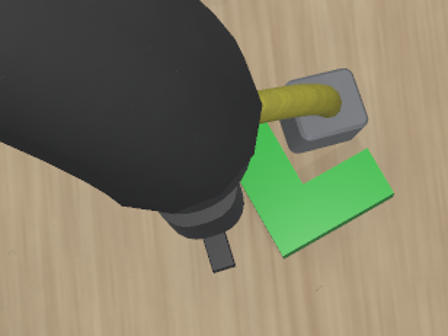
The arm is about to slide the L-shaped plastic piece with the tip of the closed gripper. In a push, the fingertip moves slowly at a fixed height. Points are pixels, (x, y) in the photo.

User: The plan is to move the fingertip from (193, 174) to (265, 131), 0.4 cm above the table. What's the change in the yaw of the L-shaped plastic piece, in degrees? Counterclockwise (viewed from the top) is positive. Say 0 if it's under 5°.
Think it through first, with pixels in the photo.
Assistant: In the photo, it goes mostly right.
The center of mass is at (296, 185).
The push's line passes above the center of mass.
Pushing right, above the center of mass, turns it clockwise.
Answer: -32
